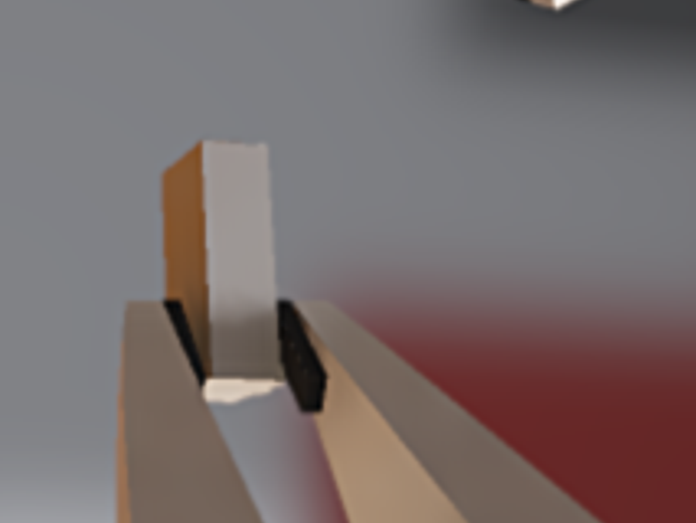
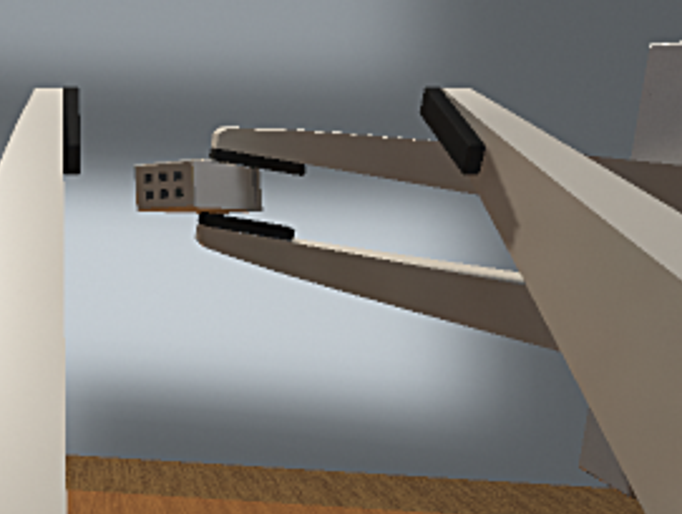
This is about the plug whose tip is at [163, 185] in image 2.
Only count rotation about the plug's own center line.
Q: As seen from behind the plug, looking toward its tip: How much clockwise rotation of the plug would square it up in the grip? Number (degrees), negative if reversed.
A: -15.0
